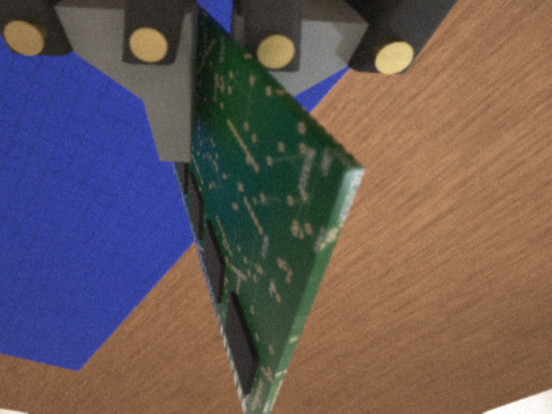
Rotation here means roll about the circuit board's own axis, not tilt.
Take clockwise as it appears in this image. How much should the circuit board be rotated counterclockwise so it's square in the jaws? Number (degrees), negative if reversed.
-18

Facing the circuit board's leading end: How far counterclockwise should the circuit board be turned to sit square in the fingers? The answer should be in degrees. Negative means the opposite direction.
+18

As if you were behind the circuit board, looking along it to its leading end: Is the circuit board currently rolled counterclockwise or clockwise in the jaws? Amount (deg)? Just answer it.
18 degrees counterclockwise
